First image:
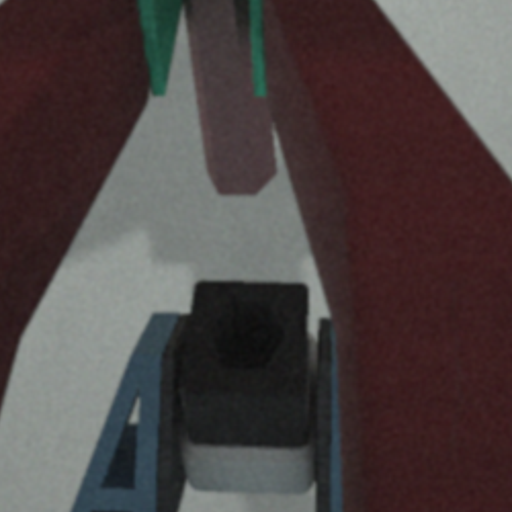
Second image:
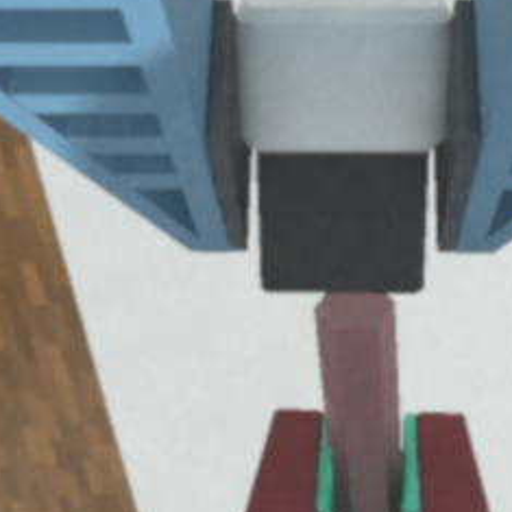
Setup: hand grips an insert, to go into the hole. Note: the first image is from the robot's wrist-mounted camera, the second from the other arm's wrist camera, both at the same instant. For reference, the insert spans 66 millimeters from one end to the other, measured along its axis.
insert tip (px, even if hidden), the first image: (242, 174)
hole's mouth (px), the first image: (247, 333)
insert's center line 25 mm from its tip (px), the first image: (225, 31)
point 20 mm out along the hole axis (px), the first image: (241, 252)
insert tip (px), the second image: (354, 301)
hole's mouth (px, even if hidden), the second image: (342, 261)
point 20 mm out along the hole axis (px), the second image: (341, 411)
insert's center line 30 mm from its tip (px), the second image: (365, 461)
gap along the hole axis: 14 mm
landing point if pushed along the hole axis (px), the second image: (355, 203)
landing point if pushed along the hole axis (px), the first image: (245, 229)
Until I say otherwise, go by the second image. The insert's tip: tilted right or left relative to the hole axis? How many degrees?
left, 4°
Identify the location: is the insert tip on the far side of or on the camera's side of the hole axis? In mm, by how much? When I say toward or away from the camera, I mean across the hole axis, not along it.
far side, 16 mm
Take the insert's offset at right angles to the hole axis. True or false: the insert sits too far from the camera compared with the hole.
True
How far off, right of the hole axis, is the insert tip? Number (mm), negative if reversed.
1
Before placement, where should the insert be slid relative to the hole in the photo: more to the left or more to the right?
It should be slid more to the left.
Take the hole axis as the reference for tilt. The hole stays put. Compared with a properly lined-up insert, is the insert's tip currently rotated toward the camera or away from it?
The tip is rotated 10° toward the camera.
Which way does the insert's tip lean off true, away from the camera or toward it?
Toward
